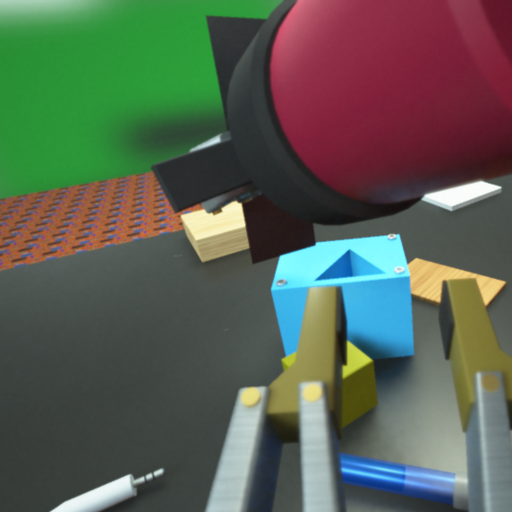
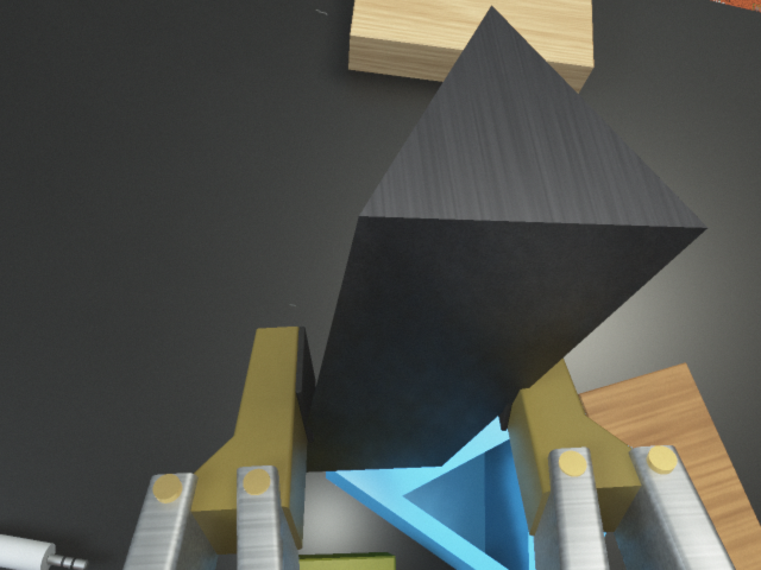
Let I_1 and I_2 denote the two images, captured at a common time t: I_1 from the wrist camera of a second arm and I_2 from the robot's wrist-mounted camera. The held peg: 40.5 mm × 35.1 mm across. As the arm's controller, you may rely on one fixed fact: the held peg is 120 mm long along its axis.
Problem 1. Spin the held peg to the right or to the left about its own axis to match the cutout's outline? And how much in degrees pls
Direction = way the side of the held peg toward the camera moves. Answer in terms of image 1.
37 deg left

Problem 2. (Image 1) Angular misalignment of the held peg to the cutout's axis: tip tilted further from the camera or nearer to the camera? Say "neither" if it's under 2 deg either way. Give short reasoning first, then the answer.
If it were straight, the held peg would be seen about 65° from end-on
It's seen about 74° from end-on
Its rear end leans 74 - 65 = 9° further from the camera, so its tip points nearer to the camera
Answer: Nearer

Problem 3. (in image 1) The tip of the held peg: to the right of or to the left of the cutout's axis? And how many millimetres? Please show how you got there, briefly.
Tip at (276, 250), cutout at (349, 267)
Gap along the axis ≈ 18.2 mm
Pushed straight in, it lands at (281, 277)
Its miss has a component of 68.8 px to the left
Scale that way ≈ 1.65 px/mm
Offset = 68.8 / 1.65 = 41.7 mm
Answer: 41.7 mm left
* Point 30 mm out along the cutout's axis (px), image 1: (344, 222)
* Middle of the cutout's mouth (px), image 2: (486, 501)
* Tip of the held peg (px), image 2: (366, 427)
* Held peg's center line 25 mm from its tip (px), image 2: (382, 398)
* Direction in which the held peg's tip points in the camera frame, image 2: [-0.17, 0.47, 0.86]
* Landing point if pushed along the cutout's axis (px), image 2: (363, 435)

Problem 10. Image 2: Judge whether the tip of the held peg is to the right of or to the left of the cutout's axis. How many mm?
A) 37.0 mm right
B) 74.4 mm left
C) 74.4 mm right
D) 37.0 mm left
D
